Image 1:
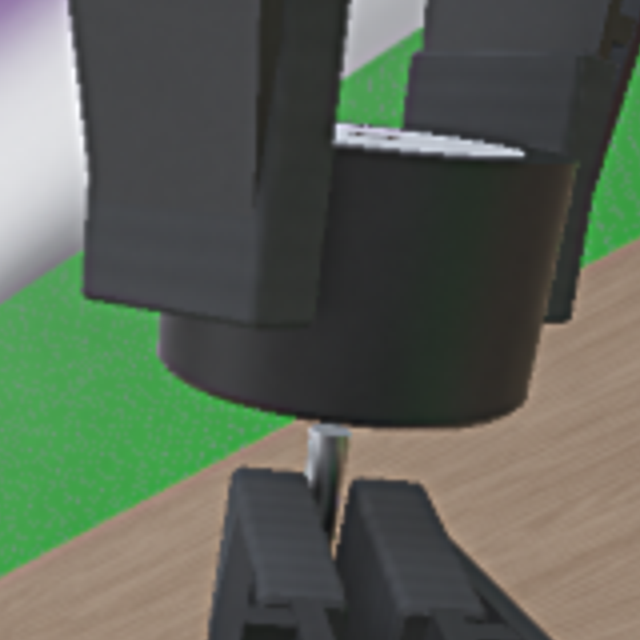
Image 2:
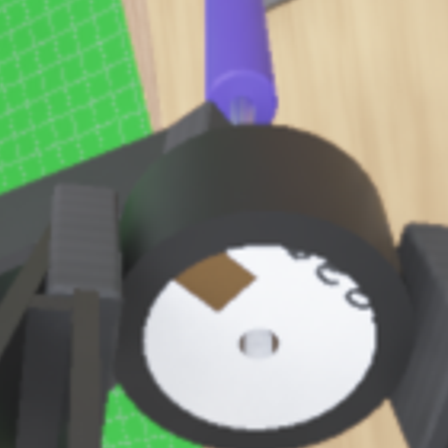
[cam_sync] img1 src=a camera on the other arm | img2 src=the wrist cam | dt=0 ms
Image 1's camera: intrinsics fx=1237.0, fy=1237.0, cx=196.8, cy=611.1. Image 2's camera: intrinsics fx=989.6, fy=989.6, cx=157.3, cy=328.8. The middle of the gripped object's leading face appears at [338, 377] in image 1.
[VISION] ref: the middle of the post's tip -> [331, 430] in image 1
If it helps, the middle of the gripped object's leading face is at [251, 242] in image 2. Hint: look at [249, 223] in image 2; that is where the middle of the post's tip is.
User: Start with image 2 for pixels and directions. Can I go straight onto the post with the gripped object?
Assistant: Yes. It's lined up and straight, so guide it straight on.
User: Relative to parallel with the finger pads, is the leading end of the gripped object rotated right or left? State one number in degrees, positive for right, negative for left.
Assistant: +4
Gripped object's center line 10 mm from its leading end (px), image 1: [356, 260]
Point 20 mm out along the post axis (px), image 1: [365, 195]
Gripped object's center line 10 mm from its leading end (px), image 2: [255, 290]
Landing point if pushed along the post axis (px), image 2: [250, 222]
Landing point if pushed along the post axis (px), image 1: [330, 429]
